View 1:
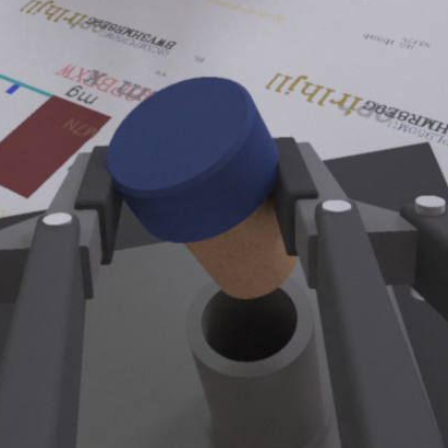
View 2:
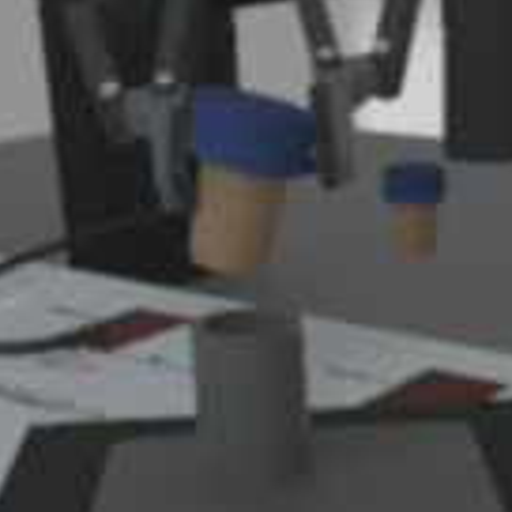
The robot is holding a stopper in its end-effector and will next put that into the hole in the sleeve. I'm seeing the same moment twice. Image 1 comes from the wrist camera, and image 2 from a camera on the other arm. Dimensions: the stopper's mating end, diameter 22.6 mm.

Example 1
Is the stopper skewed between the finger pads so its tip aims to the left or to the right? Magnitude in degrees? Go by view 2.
left, 22°
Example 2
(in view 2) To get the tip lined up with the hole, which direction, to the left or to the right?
right
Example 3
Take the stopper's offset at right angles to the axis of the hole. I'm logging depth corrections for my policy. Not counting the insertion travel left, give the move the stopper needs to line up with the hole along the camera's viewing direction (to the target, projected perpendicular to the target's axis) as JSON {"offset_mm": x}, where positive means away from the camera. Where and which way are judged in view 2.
{"offset_mm": 3}
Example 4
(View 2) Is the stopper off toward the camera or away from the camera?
toward the camera
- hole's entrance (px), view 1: (248, 319)
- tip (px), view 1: (255, 261)
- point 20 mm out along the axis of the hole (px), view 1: (238, 268)
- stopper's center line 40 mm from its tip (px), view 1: (181, 140)
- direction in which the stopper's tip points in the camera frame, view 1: [0.41, 0.65, 0.64]
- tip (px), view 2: (227, 261)
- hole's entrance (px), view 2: (246, 323)
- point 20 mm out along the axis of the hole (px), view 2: (241, 251)
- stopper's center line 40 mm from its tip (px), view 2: (255, 113)
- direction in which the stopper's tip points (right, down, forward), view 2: [-0.24, 0.90, 0.36]
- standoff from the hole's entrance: 18 mm
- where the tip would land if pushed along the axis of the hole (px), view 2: (231, 326)
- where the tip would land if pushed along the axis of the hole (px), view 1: (263, 307)
